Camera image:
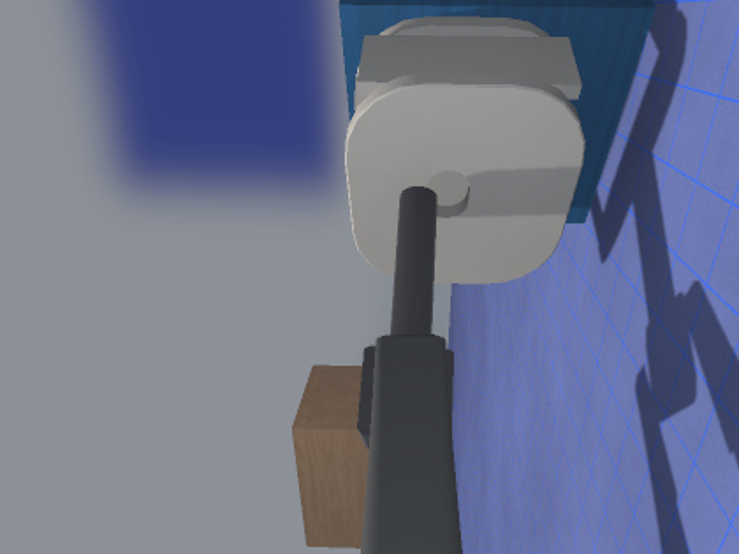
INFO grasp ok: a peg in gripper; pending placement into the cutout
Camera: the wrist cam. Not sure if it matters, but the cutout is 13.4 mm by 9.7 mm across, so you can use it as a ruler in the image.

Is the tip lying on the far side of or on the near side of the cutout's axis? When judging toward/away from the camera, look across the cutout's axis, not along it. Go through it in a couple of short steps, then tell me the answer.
Tip at (418, 203), cutout at (447, 195)
Gap along the axis ≈ 1.7 mm
Pushed straight in, it lands at (418, 198)
Its miss has a component of 3.1 px to the far side
Scale that way ≈ 3.54 px/mm
Offset = 3.1 / 3.54 = 0.9 mm
=> Far side

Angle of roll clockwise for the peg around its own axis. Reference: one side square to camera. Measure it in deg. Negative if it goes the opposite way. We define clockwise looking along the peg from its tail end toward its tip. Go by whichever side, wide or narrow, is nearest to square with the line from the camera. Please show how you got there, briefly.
Across its tip, its midline runs from (399, 202) to (437, 203)
Square to the camera, that would run from (399, 202) to (437, 204)
So it's rolled about 2° counterclockwise
=> -2

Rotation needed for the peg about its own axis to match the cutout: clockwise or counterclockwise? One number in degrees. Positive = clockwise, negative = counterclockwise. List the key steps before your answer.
Across its tip, its midline runs from (399, 202) to (437, 203)
Matched to the cutout, that would run from (399, 202) to (437, 203)
So it's rolled about 0°
=> 0

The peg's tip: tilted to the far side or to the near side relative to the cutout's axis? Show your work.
Tip at (418, 203)
30 mm back along its center line: (411, 322)
If it were straight, that would be at (415, 302)
The difference has a component of 24.0 px to the far side
At about 3.15 px/mm, that's 24.0 / 3.15 = 7.6 mm
Its tail end leans asin(7.6 / 30) = 15° that way, so its tip points to the near side
=> Near side

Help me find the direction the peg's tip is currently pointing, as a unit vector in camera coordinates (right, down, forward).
[0.05, -0.94, 0.35]

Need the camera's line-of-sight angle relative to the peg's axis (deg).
54°
